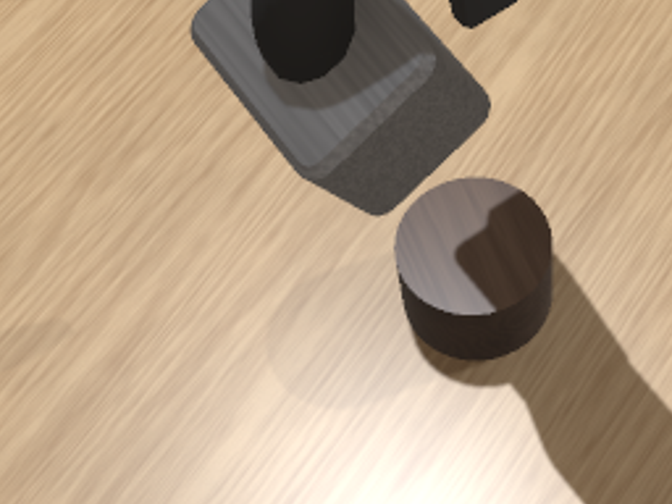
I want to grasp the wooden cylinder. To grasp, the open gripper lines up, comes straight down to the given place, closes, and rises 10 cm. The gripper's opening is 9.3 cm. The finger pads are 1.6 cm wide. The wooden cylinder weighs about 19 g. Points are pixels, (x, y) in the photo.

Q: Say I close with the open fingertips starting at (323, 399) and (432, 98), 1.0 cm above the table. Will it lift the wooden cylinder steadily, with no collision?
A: No.
